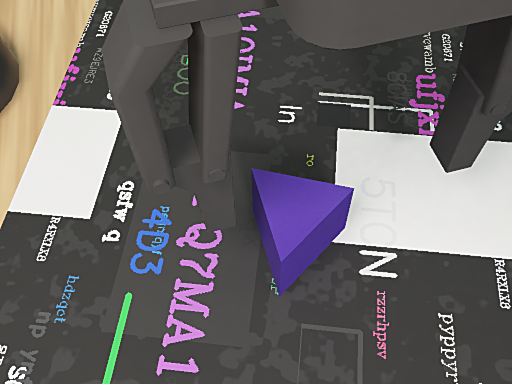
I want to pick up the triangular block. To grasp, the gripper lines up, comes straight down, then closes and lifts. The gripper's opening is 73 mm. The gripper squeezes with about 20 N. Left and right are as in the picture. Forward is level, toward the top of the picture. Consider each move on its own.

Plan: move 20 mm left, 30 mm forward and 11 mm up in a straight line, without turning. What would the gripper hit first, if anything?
Nothing

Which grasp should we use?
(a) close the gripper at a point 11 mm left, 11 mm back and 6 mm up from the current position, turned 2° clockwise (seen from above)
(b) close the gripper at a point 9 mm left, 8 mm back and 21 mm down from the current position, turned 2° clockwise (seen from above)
(b)

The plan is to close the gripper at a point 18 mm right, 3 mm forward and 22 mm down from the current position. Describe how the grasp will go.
A finger hits the triangular block on the way in.

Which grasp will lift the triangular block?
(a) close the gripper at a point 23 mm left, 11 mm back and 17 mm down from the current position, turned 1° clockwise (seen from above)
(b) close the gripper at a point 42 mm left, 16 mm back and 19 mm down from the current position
(a)

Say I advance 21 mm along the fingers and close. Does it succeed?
Yes.

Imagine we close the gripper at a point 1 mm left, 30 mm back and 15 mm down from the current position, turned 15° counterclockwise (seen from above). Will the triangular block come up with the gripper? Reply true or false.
false

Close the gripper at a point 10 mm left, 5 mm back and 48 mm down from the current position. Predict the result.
A finger hits the table on the way in.
